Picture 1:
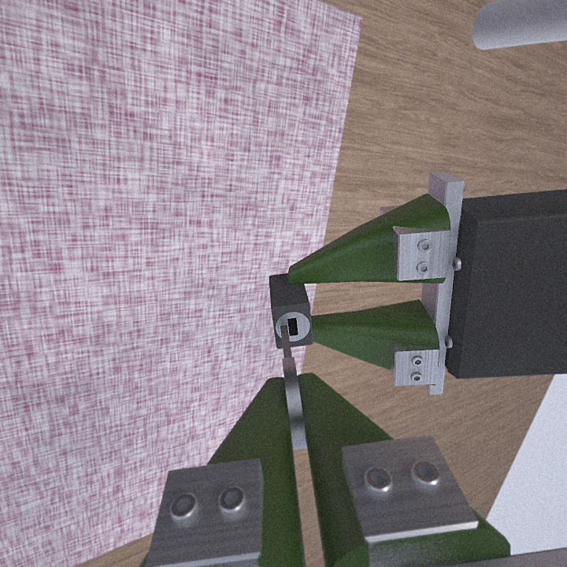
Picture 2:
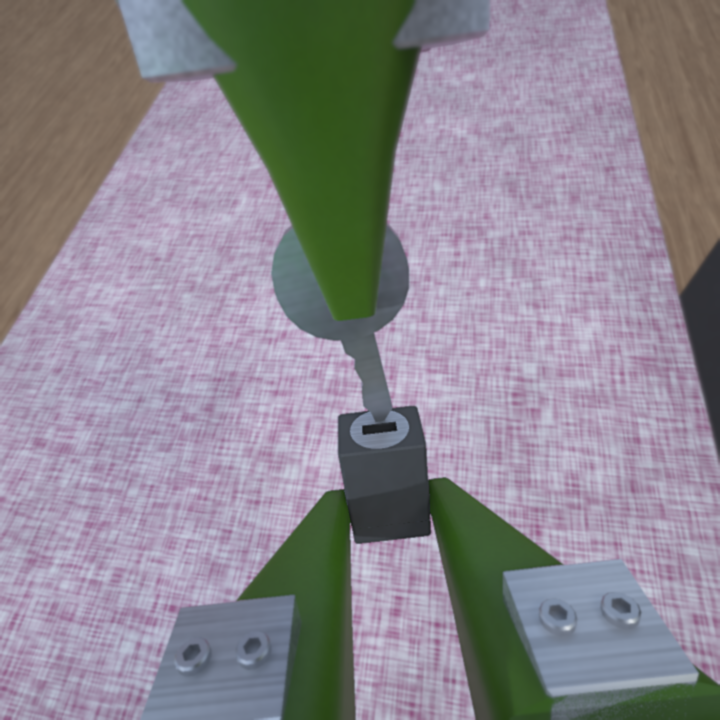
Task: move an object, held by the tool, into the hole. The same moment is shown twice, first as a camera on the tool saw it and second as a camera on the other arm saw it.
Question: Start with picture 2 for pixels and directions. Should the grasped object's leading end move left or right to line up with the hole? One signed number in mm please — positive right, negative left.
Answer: 0
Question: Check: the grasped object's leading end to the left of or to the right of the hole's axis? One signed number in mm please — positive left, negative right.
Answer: 0
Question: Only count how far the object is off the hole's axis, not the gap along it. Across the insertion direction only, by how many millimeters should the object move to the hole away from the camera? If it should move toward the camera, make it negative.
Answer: -3 mm
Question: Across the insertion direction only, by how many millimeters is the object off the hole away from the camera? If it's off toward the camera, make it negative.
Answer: +3 mm
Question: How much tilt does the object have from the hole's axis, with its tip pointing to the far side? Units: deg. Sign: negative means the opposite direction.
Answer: 0
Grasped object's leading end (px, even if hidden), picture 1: (283, 327)
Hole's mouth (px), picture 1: (292, 326)
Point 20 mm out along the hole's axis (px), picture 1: (298, 359)
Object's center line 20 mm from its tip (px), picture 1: (289, 366)
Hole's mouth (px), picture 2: (379, 428)
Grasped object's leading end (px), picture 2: (379, 417)
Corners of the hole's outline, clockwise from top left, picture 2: (361, 425), (395, 421), (397, 431), (362, 435)
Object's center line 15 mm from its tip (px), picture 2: (364, 363)
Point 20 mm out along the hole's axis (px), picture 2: (369, 350)
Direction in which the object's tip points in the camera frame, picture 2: [0.23, 0.82, 0.52]
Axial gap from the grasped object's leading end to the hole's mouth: 0 mm
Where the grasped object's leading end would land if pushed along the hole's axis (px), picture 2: (379, 418)
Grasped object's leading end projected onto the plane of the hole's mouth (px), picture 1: (283, 327)
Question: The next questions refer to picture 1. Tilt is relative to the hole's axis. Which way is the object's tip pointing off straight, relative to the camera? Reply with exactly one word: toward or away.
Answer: toward
